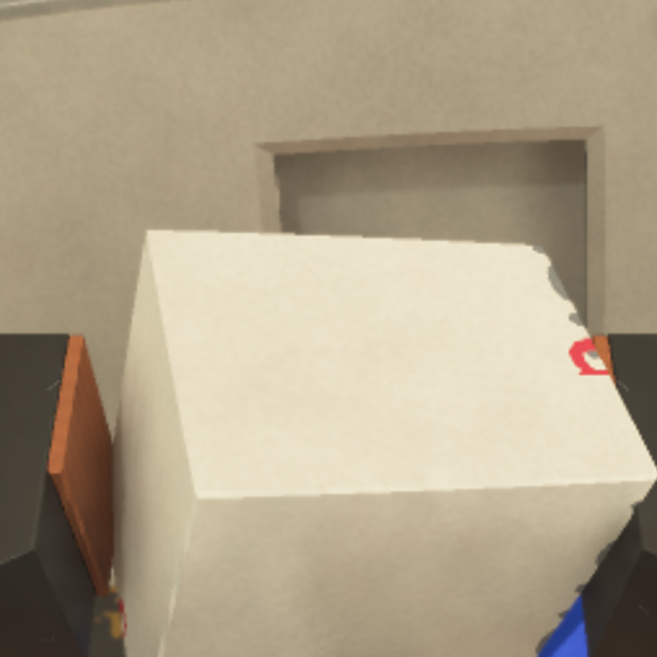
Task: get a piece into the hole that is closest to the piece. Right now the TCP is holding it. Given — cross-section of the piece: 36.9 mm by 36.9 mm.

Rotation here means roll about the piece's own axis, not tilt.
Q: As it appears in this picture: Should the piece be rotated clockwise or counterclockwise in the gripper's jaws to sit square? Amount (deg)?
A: 14° counterclockwise
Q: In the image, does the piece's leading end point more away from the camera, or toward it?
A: Away
